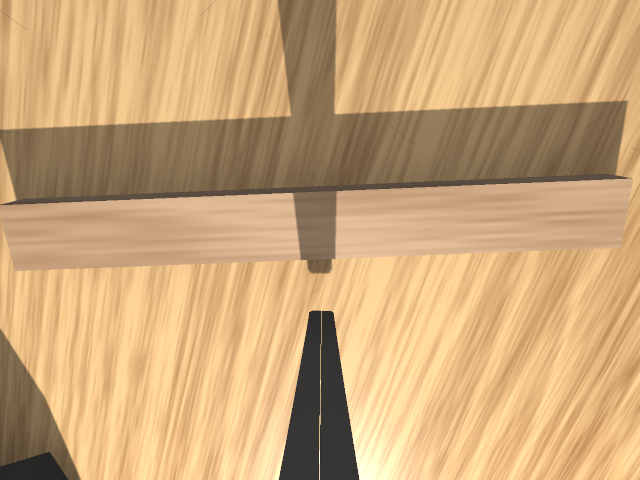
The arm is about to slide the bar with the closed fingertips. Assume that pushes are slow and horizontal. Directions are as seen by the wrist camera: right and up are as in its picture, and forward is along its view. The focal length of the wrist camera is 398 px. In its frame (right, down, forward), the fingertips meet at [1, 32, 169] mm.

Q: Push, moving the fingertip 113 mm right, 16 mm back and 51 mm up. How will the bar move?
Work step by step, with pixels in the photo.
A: The push goes from [321, 314] to [614, 189].
In the photo, it goes mostly right.
The center of mass is at [311, 222].
The push's line passes below the center of mass.
Pushing right, below the center of mass, turns it counterclockwise.
Answer: It slides, and turns counterclockwise by about 10° (seen from above).

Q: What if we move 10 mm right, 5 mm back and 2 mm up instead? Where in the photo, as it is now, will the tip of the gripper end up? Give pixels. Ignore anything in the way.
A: [345, 312]

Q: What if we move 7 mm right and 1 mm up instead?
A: [337, 311]

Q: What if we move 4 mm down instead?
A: [320, 323]

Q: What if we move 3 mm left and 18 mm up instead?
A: [313, 271]

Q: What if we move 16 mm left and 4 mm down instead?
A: [282, 324]
